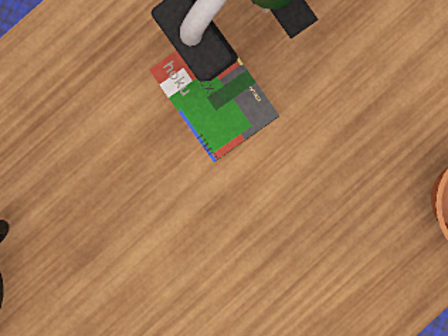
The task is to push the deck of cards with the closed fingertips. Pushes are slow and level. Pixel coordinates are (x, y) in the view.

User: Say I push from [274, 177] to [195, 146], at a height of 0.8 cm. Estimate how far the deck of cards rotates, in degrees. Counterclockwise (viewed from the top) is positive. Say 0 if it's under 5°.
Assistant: -26

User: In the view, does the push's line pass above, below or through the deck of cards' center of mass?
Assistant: Below it

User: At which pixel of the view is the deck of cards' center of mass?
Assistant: [214, 93]

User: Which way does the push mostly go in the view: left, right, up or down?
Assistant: left
